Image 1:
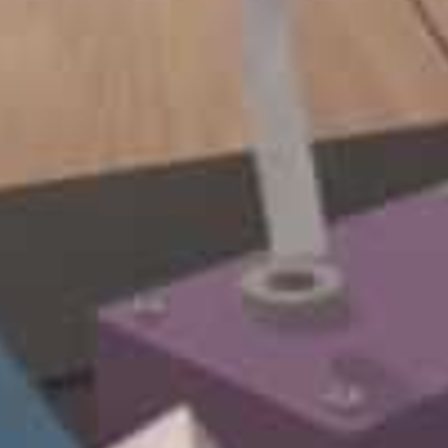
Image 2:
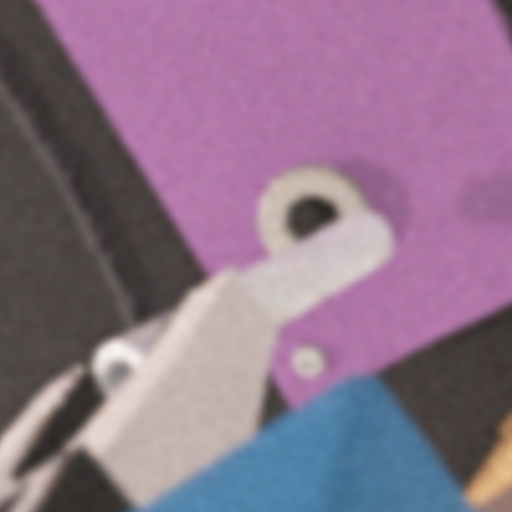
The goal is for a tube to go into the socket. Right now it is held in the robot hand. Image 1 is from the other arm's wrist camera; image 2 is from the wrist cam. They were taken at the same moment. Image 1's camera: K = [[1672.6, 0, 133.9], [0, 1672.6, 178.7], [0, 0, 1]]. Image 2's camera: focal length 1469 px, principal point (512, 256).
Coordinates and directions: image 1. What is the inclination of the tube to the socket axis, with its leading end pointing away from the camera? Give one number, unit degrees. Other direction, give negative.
-25

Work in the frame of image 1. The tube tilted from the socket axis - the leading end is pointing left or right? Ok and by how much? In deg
Right, 8°

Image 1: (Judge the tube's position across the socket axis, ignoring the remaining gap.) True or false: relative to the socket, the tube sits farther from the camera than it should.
False

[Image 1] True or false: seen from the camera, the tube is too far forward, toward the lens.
True
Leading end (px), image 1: (301, 259)
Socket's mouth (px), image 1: (292, 279)
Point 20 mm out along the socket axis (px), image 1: (287, 138)
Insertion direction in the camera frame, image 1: [0.06, 0.94, 0.33]
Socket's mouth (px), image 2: (313, 222)
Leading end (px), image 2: (367, 238)
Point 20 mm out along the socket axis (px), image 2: (295, 270)
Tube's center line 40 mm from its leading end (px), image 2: (167, 352)
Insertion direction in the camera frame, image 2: [-0.02, -0.29, 0.96]
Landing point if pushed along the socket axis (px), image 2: (370, 226)
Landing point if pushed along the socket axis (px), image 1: (303, 300)
